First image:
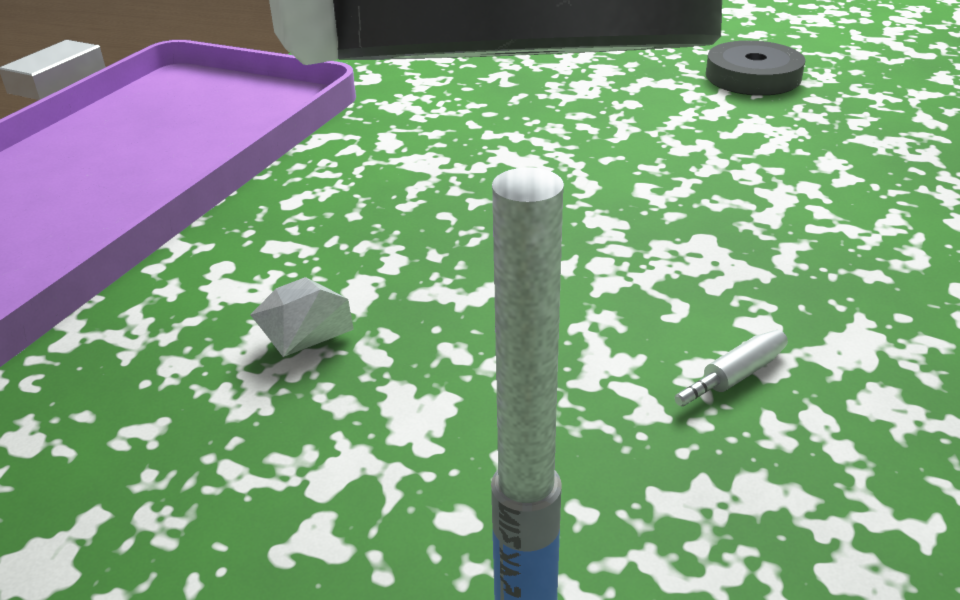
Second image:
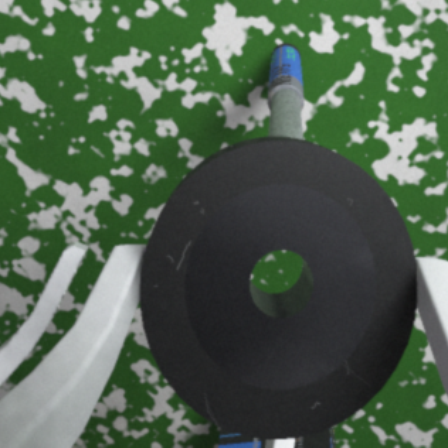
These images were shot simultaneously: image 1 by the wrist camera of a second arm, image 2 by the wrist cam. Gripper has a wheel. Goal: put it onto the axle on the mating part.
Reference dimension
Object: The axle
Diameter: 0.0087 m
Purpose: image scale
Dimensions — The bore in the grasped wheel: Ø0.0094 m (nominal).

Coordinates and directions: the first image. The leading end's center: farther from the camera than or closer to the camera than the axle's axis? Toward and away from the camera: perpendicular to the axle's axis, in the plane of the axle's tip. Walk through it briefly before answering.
The first image: leading end at (522, 52), axle at (527, 184)
The second image: leading end at (274, 263), axle at (285, 194)
Let g be the gap along the axis, d the offset away from the first image's camera, and s the offset to the right in the first image
s ≈ -0.6 mm
In the first image it looks 14.1 mm out along the axis: 0.88 g + 0.47 d = 14.1
In the second image it looks 10.8 mm out along the axis: 0.5 g - 0.78 d + 0.38 s = 10.8
Solving: g = 17.6 mm, d = -2.9 mm
Final answer: closer

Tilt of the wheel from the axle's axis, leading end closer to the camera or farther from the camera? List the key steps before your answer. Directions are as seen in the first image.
If it were straight, the wheel would be seen about 70° from end-on
It's seen about 91° from end-on
Its rear end leans 91 - 70 = 21° farther from the camera, so its leading end points closer to the camera
Final answer: closer

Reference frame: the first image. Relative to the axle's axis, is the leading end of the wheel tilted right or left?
right

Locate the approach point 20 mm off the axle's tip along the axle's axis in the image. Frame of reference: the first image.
(528, 21)

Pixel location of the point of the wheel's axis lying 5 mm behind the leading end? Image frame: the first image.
(521, 4)

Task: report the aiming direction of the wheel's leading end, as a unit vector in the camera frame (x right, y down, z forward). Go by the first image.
[0.04, 0.97, 0.25]

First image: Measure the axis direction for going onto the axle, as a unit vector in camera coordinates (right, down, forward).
[0.03, 0.81, 0.58]

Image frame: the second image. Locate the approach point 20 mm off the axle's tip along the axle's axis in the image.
(285, 260)

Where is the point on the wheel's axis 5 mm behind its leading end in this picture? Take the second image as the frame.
(278, 273)

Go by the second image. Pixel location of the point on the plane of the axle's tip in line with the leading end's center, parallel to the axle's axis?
(276, 205)

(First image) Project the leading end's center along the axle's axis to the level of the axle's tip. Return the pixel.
(522, 195)
